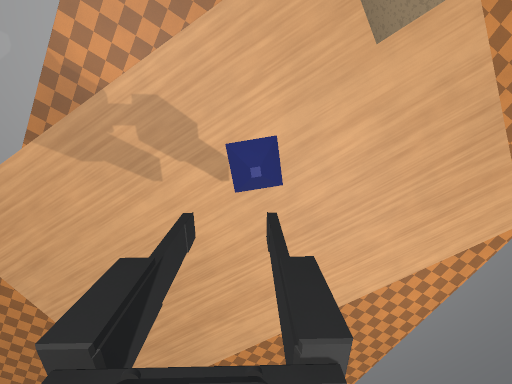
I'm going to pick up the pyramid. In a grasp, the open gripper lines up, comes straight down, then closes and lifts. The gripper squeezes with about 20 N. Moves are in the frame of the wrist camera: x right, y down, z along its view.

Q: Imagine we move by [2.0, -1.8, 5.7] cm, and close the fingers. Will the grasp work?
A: No

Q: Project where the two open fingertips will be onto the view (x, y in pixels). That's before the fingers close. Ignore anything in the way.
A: [229, 199] and [282, 199]

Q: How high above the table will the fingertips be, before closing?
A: 2.1 cm
